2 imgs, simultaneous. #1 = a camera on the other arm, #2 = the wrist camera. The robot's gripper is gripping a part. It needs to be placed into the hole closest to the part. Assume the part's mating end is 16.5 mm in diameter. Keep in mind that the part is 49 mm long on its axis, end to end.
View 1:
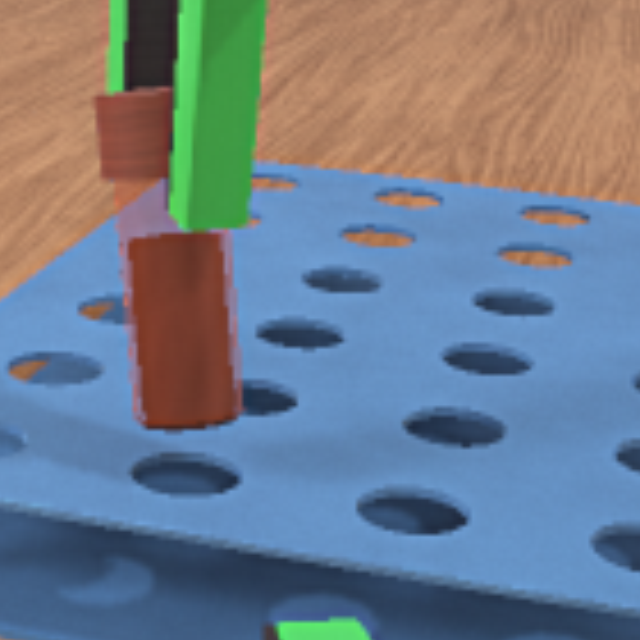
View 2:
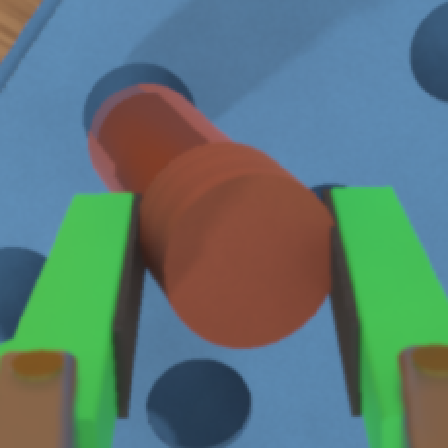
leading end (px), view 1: (189, 419)
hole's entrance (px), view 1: (186, 473)
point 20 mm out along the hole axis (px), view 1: (191, 349)
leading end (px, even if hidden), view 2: (142, 137)
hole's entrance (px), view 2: (139, 117)
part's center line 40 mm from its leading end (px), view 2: (226, 232)
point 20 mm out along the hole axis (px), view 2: (146, 165)
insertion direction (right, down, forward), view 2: [-0.03, -0.25, 0.97]
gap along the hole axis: 9 mm
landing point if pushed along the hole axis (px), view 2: (139, 118)
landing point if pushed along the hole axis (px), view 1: (187, 473)
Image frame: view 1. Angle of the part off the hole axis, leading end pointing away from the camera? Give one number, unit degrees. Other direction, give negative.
-10
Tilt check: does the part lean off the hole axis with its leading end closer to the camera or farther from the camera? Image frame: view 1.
closer
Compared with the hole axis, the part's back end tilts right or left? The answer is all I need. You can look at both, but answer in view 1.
left
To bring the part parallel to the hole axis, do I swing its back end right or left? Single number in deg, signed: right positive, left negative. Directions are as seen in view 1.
7
